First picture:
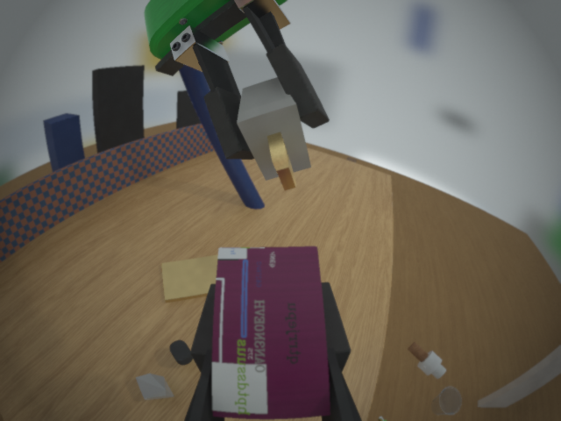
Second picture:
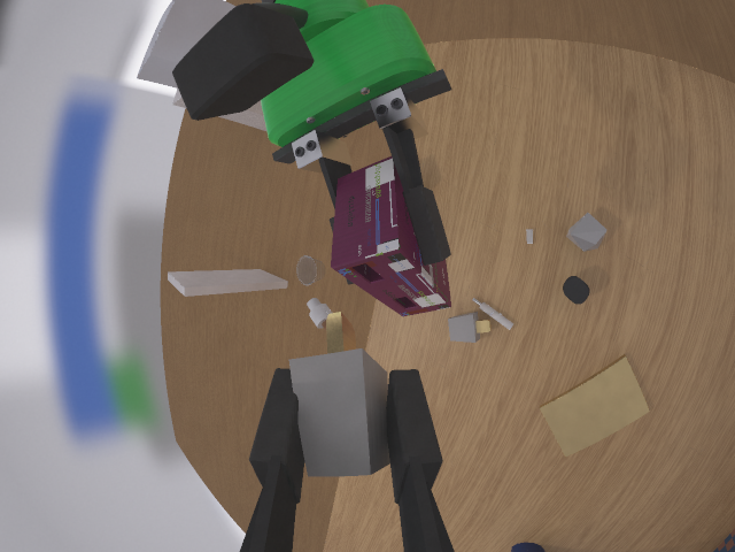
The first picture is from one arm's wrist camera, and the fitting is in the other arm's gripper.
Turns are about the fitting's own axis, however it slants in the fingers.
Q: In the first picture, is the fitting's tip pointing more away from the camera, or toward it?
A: Toward
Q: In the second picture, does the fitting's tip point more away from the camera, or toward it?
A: Away
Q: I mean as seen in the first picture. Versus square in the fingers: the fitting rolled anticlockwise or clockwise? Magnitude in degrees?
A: 17.5° clockwise
